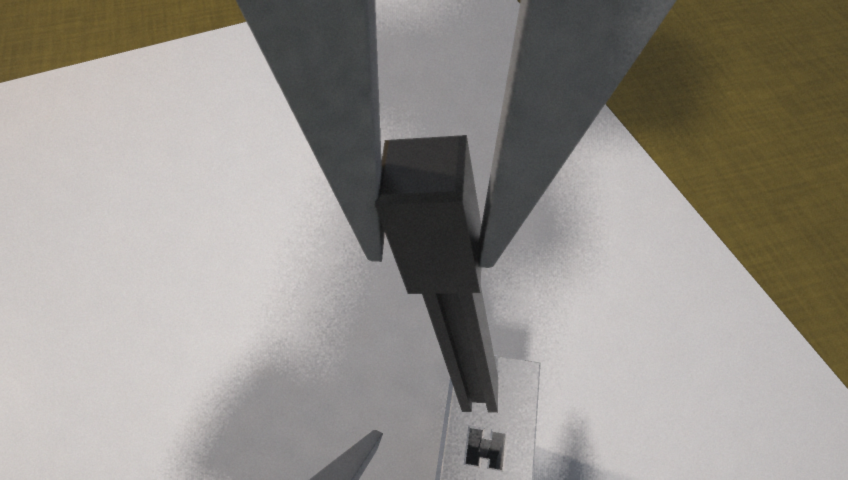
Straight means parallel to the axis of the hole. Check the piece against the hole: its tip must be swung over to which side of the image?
Left
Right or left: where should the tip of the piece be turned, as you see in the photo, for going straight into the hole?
left
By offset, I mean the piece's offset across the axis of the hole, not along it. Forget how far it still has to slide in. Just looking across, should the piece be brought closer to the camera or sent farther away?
closer
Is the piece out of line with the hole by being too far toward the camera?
No
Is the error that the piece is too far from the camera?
Yes
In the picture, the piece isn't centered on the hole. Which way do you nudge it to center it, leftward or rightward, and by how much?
Rightward, 4.8 mm
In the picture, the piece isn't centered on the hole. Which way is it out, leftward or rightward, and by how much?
Leftward, 4.8 mm
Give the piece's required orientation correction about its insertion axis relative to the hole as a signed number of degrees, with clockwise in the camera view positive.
4°
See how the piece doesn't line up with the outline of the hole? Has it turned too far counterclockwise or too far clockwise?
counterclockwise
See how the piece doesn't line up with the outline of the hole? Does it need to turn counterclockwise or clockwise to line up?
clockwise
